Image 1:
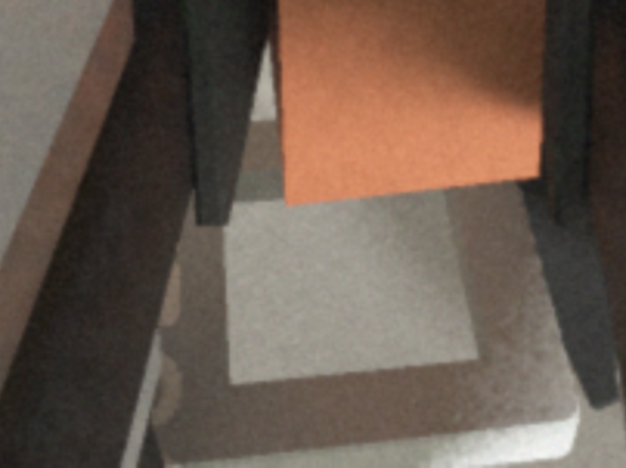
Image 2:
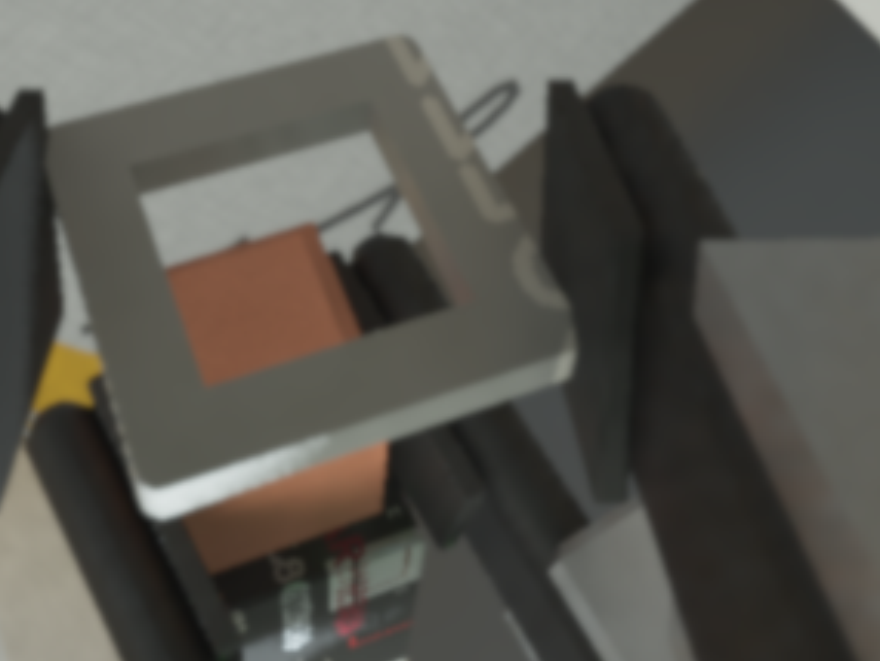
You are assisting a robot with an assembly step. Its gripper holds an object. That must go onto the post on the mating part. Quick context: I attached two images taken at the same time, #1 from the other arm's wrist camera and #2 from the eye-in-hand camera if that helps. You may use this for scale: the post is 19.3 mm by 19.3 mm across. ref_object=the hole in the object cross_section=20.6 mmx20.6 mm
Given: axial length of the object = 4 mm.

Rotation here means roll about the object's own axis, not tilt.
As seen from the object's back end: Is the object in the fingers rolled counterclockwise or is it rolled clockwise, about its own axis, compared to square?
Counterclockwise
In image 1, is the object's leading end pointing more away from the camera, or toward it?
Toward
